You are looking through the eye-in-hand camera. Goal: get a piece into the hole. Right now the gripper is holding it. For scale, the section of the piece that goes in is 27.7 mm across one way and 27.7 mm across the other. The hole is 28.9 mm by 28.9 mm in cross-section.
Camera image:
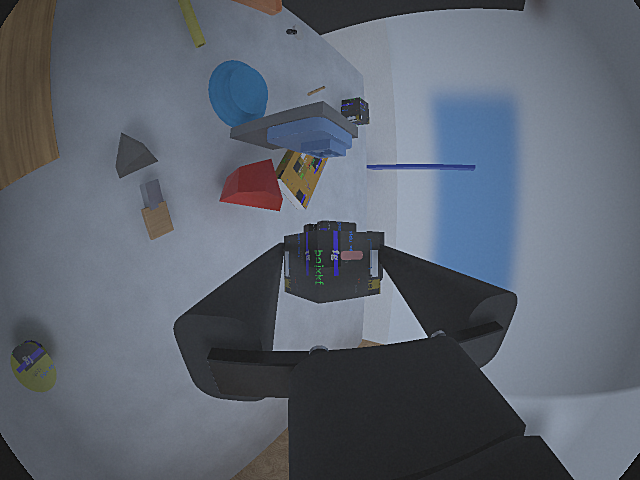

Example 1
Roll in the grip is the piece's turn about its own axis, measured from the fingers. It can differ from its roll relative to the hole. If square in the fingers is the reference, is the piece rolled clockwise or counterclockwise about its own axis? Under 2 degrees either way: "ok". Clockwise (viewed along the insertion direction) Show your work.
Across its tip, its midline runs from [313, 222] to [343, 224]
Square in the fingers, that would run from [310, 223] to [347, 223]
So it's rolled about 26° clockwise
So: Clockwise
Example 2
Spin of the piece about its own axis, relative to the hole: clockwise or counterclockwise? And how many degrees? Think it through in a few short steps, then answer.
Across its tip, its midline runs from [313, 222] to [343, 224]
Matched to the hole, that would run from [319, 221] to [337, 225]
So it's rolled about 27° counterclockwise
So: Counterclockwise, 27 degrees
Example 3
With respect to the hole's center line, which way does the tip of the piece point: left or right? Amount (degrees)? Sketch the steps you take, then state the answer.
Tip at [329, 223]
50 mm back along its center line: [330, 293]
If it were straight, that would be at [326, 290]
The difference has a component of 3.3 px right
At about 1.36 px/mm, that's 3.3 / 1.36 = 2.4 mm
Its tail end leans asin(2.4 / 50) = 3° that way, so its tip points left
So: Left, 3 degrees
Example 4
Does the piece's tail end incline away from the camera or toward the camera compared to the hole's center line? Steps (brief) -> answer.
If it were straight, the piece would be seen about 93° from end-on
It's seen about 83° from end-on
Its tail end leans 93 - 83 = 10° toward the camera, so its tip points away from the camera
So: Toward
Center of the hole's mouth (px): [323, 153]
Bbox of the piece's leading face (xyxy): [306, 220, 352, 226]
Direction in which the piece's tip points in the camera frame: [-0.01, -1.00, 0.10]
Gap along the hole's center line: 68.9 mm
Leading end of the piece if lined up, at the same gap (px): [321, 219]
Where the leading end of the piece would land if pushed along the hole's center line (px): [332, 130]
